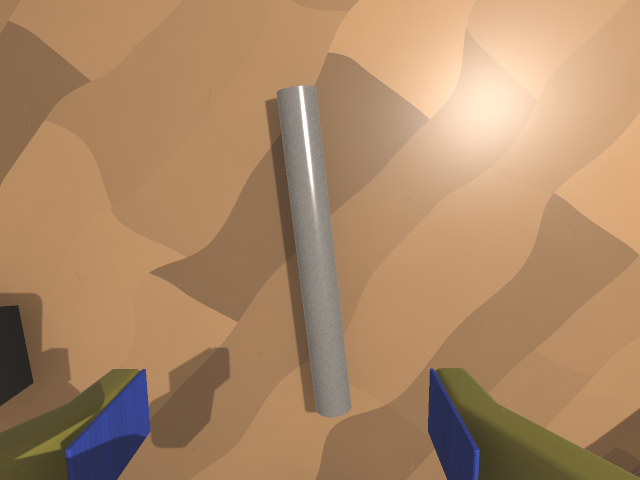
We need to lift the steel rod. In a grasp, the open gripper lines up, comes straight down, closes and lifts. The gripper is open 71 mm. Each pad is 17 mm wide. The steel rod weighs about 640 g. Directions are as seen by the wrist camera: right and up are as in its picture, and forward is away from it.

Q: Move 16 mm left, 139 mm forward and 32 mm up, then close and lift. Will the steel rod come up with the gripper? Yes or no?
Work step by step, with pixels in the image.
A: Open fingertips: [219, 255] and [339, 254]
Their height above the table: 19 mm
Way in: clear.
The fingers overlap it by 4 mm from their tips.
They only catch its edge, so the first finger pushes it aside.
Answer: No
